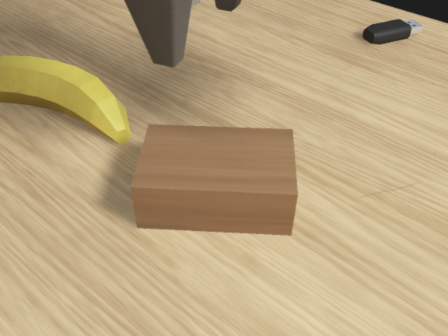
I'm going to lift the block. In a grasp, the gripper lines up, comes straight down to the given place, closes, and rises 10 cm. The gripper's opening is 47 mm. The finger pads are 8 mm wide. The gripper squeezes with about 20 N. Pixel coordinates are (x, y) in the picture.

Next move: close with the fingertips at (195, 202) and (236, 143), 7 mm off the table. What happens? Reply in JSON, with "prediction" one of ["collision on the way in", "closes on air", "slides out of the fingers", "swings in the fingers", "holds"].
{"prediction": "collision on the way in"}
